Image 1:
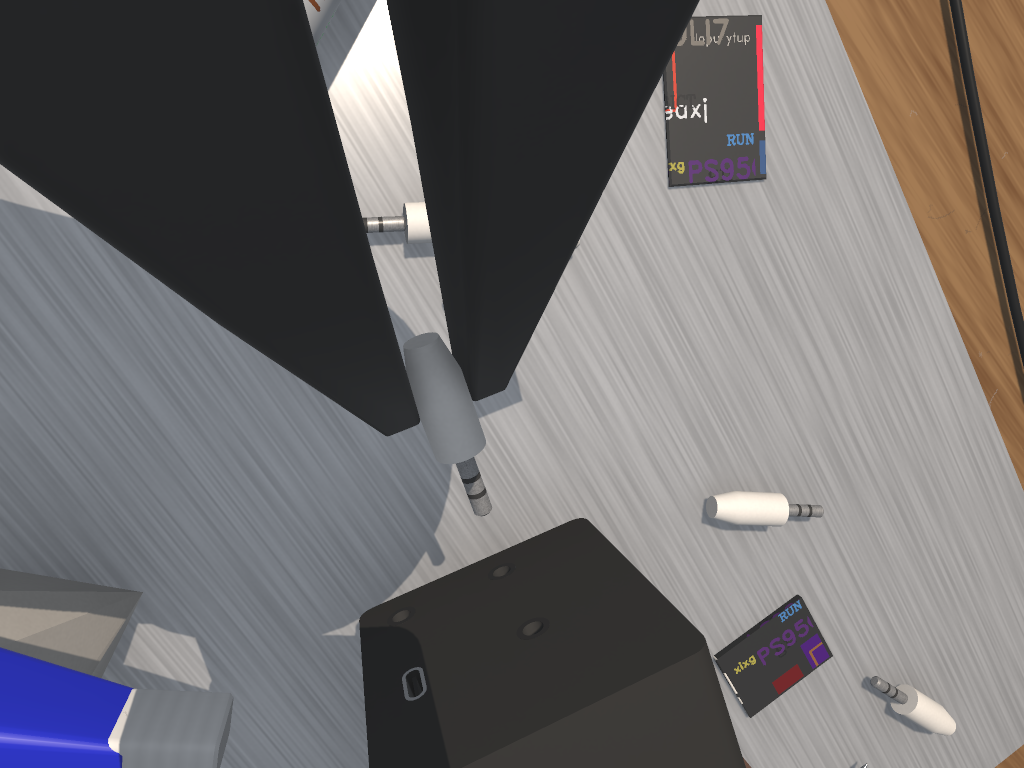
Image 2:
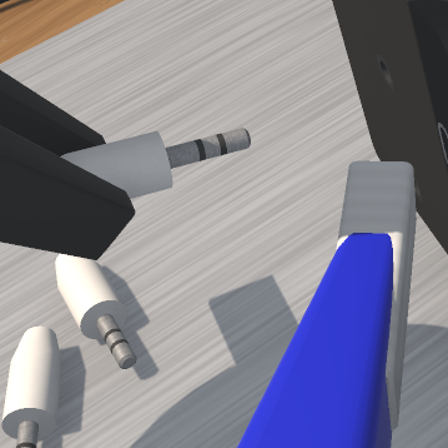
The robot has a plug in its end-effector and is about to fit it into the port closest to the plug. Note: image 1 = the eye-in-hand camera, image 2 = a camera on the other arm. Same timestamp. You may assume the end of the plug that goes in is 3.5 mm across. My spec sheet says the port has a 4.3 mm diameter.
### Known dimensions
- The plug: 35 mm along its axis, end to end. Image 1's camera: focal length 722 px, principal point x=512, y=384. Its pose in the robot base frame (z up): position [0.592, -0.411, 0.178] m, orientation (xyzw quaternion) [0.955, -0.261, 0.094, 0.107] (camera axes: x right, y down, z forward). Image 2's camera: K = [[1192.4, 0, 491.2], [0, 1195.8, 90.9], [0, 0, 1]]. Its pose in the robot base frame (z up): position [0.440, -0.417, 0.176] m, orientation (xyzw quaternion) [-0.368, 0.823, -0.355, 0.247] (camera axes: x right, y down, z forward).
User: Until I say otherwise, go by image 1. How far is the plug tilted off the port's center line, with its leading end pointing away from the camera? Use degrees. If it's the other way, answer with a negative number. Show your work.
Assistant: If it were straight, the plug would be seen about 68° from end-on
It's seen about 57° from end-on
Its tail end leans 68 - 57 = 11° towards the camera, so its leading end points away from the camera
=> 11
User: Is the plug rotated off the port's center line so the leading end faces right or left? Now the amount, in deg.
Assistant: 1° left
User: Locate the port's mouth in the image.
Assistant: x=533, y=628
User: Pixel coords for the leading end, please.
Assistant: x=483, y=512
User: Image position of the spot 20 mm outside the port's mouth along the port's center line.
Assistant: x=498, y=537
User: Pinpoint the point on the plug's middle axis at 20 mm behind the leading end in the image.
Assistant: x=449, y=419
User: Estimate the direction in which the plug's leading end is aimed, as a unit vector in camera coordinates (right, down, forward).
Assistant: [0.28, 0.87, 0.42]
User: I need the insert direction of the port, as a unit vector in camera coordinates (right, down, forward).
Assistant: [0.32, 0.92, 0.23]
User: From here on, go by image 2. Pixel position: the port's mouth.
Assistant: x=385, y=72
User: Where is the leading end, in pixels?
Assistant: x=248, y=137
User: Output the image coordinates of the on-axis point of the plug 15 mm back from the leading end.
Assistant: x=157, y=161
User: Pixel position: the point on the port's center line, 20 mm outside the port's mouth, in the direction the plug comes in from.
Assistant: x=277, y=119
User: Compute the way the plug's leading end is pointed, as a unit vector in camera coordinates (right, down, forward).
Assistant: [0.88, -0.24, 0.40]
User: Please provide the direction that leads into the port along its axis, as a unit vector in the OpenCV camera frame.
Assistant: [0.87, -0.40, 0.28]
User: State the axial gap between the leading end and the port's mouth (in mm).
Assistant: 25.6
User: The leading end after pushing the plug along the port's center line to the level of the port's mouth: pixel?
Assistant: x=388, y=76
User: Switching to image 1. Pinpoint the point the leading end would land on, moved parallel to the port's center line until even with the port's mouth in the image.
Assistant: x=528, y=629
